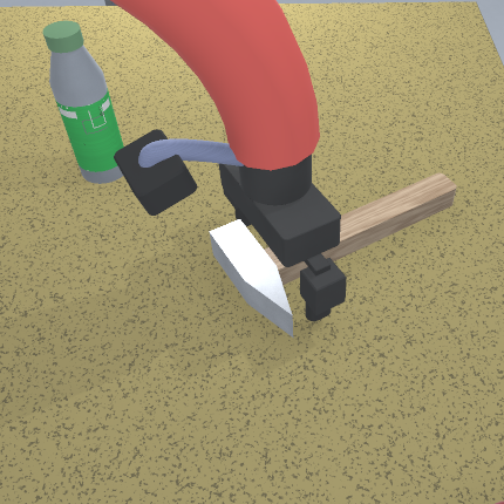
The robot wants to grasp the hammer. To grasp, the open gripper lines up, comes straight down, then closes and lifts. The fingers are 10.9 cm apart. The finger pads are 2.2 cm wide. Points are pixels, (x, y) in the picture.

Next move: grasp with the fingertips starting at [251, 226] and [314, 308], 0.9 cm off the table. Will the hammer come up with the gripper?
Yes.
